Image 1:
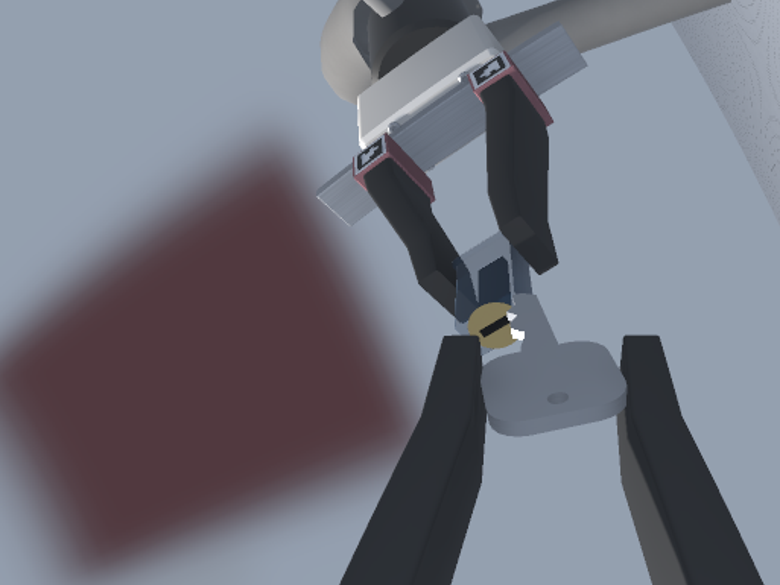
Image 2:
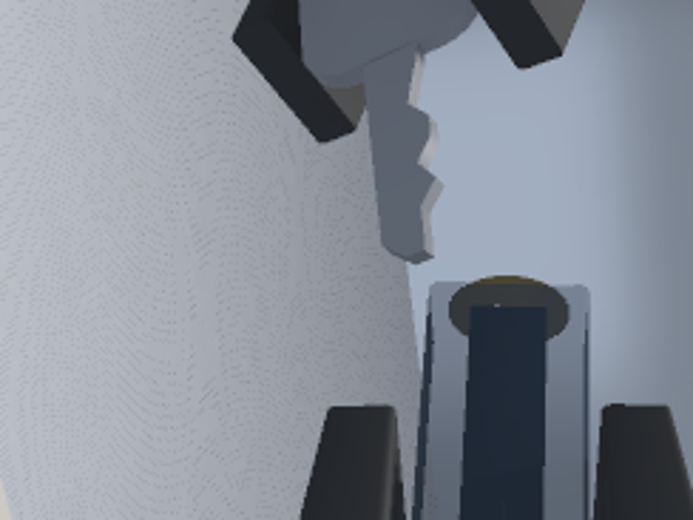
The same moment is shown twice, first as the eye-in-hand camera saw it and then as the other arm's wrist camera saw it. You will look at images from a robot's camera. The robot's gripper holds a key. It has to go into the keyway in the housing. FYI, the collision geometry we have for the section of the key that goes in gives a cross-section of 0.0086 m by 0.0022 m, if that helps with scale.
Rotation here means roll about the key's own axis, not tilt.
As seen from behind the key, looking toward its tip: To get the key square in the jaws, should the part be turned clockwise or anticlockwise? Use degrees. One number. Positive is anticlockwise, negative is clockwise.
-7.2
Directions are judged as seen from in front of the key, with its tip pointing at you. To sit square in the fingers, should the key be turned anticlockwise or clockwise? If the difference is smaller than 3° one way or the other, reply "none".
Anticlockwise
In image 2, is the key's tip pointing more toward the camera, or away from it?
Toward
